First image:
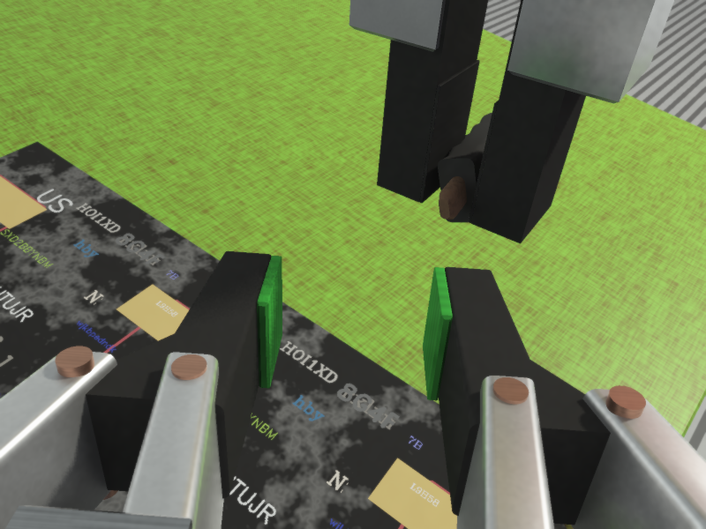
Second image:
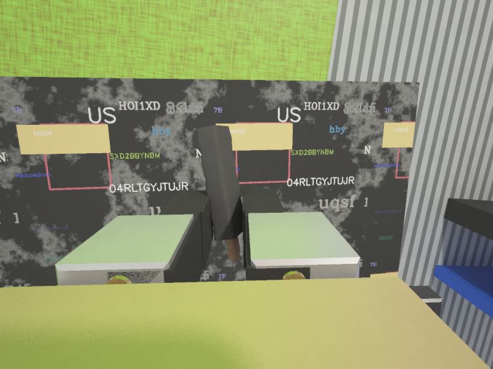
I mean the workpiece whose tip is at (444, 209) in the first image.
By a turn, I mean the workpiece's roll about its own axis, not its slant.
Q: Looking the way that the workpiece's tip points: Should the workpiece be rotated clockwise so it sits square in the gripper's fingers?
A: no

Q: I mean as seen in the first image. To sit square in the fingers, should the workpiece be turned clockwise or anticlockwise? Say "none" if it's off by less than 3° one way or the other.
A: clockwise
